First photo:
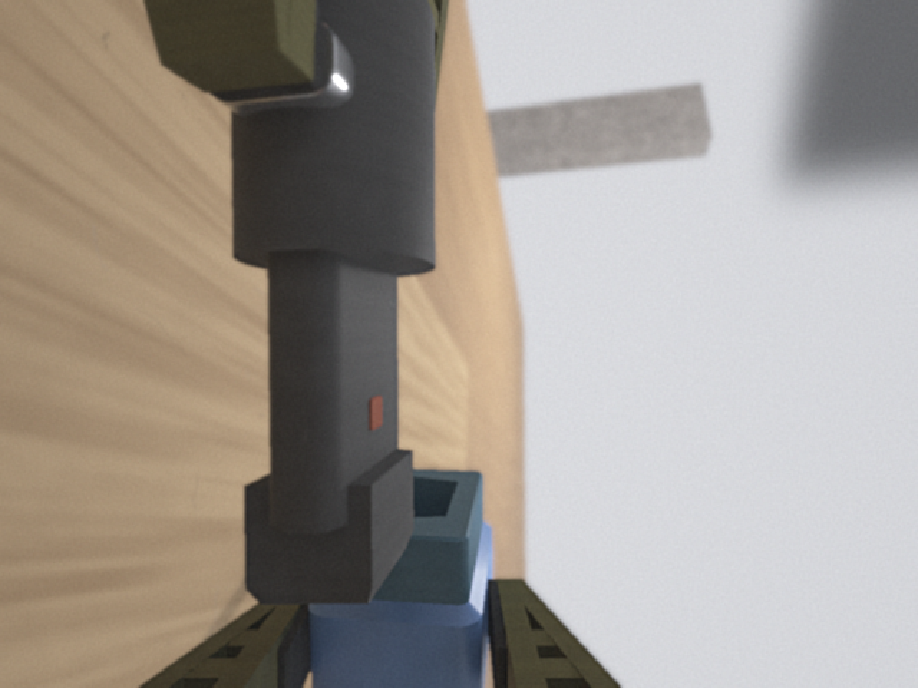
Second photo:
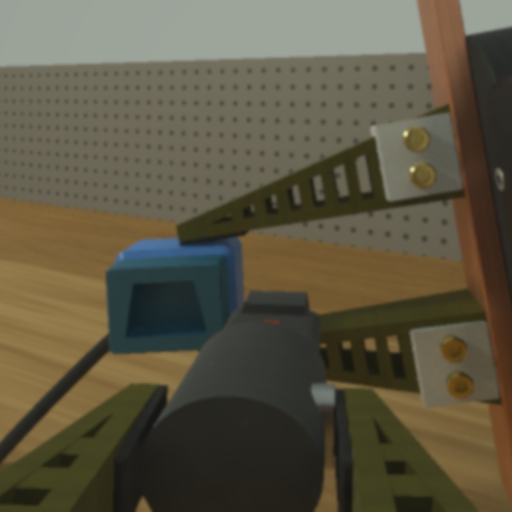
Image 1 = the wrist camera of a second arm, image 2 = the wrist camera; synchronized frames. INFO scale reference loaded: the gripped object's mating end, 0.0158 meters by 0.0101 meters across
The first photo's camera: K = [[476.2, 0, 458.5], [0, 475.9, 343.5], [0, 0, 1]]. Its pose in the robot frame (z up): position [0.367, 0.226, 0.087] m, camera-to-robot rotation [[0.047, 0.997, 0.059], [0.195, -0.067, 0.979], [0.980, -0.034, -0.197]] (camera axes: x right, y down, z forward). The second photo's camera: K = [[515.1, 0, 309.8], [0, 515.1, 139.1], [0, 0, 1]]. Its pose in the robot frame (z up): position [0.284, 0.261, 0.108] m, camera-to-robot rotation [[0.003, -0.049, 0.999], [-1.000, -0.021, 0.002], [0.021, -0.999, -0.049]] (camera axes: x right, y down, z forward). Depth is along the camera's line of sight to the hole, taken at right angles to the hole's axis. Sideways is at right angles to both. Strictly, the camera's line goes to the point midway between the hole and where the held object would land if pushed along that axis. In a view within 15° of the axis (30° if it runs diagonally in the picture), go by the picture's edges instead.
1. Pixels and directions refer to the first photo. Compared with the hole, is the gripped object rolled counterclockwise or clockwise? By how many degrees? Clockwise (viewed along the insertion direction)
4° clockwise
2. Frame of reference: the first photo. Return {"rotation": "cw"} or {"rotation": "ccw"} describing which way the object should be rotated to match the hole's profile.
{"rotation": "ccw"}
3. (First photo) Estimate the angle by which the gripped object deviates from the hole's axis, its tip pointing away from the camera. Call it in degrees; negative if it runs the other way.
-2
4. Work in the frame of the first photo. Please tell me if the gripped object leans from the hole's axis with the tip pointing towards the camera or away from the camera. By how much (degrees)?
2° towards
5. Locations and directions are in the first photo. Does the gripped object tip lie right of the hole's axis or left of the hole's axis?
Left
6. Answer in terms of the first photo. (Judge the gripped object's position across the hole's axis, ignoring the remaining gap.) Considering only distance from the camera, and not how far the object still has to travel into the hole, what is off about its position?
It is too close to the camera
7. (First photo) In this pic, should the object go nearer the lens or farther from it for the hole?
Farther
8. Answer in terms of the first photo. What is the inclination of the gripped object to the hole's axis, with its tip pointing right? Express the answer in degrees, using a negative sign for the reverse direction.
-1
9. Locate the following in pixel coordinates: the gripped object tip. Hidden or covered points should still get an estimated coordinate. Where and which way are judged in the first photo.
(345, 569)
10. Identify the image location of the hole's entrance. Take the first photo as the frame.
(413, 495)
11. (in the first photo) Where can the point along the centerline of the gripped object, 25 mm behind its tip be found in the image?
(342, 306)
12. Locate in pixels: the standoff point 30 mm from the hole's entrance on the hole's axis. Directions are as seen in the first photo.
(409, 290)
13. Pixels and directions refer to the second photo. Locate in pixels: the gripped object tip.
(279, 312)
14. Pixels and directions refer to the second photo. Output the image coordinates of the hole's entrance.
(164, 309)
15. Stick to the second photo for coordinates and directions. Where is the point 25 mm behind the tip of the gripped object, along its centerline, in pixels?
(263, 365)
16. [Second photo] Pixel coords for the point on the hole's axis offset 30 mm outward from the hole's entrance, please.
(110, 374)
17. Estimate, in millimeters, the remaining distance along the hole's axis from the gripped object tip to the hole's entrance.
2.5 mm
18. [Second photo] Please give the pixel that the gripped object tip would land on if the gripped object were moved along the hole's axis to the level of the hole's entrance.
(279, 308)
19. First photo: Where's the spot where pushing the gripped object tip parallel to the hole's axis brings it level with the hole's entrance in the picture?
(345, 594)
